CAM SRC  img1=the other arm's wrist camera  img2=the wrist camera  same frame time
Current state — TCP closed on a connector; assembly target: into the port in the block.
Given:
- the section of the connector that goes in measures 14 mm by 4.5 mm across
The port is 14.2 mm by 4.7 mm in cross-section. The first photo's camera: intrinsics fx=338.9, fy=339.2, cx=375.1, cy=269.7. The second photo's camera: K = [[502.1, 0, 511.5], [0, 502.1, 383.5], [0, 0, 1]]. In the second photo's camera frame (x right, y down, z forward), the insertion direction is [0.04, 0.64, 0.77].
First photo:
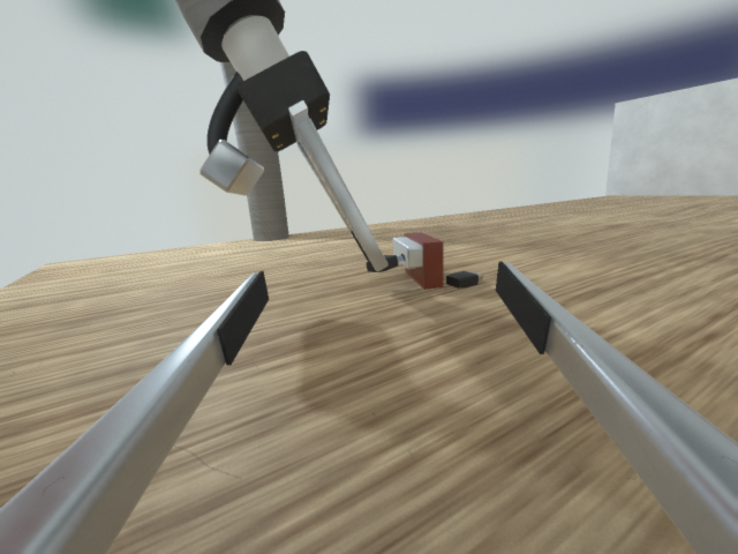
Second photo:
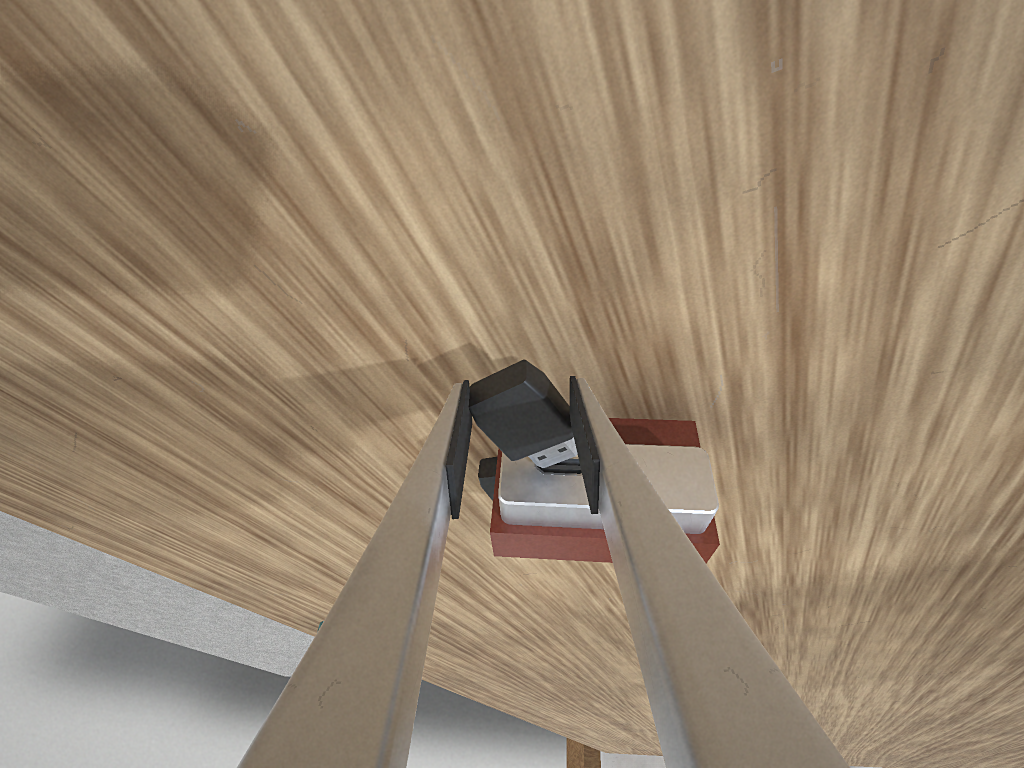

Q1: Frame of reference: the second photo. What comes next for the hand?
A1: Tilt the connector's rear end 31 degrees to the right and 5 degrees nearer to the camera, pivoting on its tip. Twist it 5 degrees clockwise, as seen from its rear end. Move the connector 0.9 mm to the right. Then slide it straight in.
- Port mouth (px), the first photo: (403, 256)
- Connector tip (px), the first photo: (397, 257)
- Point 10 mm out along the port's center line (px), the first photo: (392, 257)
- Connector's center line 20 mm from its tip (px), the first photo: (381, 263)
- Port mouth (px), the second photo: (562, 465)
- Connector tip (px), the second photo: (559, 456)
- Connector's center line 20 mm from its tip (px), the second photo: (520, 411)
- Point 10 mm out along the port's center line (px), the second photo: (563, 446)
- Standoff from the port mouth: 5.1 mm
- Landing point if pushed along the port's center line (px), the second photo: (558, 466)
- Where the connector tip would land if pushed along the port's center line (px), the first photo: (403, 257)
